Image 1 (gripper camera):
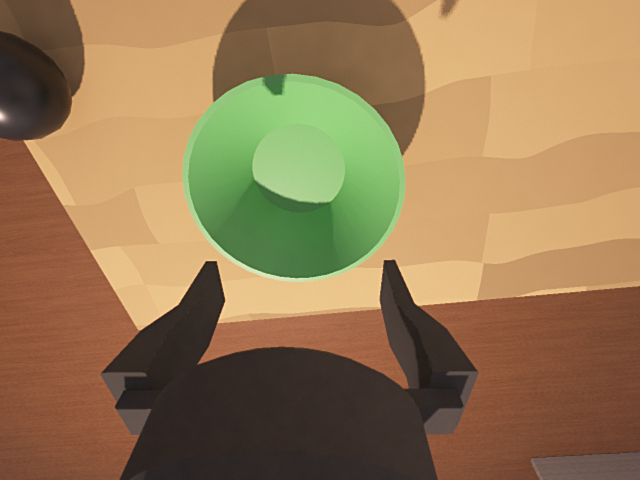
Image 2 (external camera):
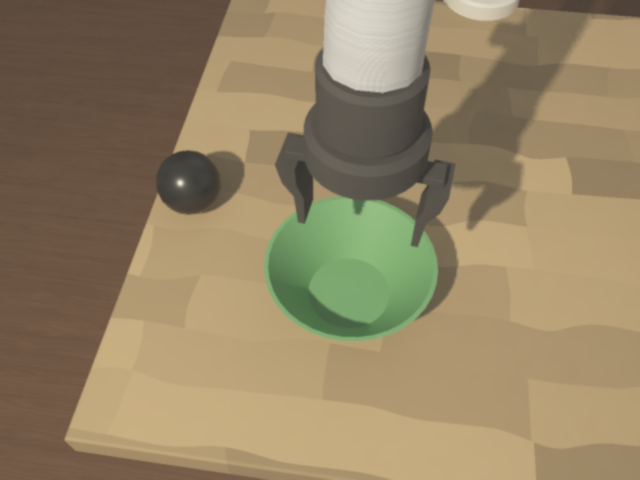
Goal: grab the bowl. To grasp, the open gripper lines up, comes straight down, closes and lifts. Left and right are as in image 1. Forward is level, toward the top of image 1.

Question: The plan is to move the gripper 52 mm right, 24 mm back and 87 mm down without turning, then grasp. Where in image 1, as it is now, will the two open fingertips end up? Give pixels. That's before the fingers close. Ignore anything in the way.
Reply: (329, 230) and (431, 229)

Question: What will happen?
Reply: It swings in the fingers, since they grip too far from its center of mass.
